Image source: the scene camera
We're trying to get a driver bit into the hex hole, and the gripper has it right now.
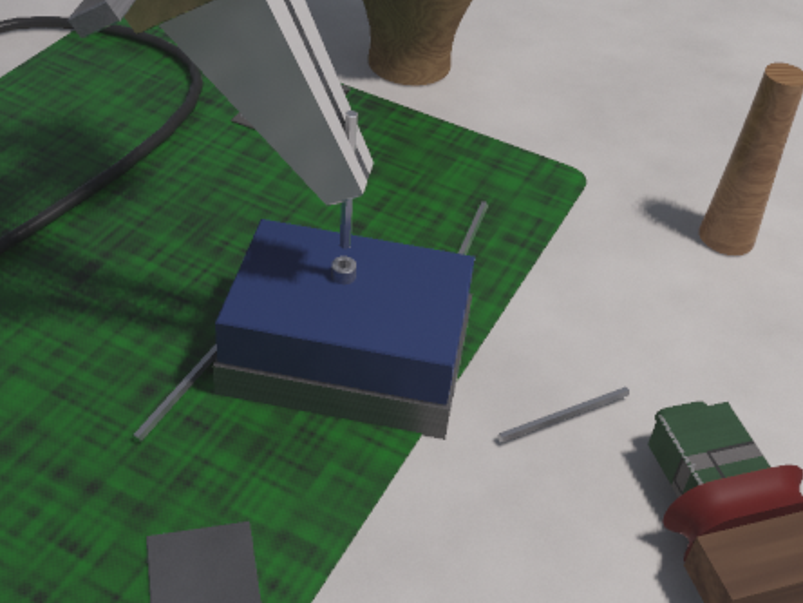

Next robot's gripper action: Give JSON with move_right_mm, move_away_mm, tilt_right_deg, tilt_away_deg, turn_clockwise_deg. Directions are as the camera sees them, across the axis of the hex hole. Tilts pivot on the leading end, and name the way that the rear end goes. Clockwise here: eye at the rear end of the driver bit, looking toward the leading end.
{"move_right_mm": 0.0, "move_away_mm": 0.0, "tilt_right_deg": 0, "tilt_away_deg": 0, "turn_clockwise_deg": 0}

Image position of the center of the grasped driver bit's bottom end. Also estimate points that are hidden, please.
(345, 245)

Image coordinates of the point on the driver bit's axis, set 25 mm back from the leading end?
(347, 189)

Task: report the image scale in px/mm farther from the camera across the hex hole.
1.9

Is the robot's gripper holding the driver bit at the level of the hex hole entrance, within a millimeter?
no

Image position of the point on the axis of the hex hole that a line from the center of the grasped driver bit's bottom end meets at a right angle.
(345, 245)

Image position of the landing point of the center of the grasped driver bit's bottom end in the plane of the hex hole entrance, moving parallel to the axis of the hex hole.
(344, 263)

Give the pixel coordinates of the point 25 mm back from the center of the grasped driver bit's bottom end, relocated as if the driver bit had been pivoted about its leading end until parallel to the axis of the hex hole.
(347, 189)
